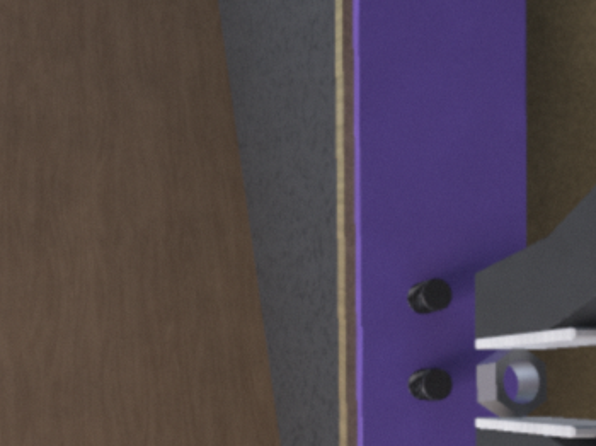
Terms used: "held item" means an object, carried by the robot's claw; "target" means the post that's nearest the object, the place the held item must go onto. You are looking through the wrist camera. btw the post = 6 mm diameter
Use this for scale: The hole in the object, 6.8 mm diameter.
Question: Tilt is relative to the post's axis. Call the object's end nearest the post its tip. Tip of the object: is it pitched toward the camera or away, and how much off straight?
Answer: Toward, 16°

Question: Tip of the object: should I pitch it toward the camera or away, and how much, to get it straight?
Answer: Away, 16°

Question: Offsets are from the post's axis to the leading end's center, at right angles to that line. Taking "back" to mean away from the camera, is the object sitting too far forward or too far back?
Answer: too far back

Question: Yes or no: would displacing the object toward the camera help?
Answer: Yes
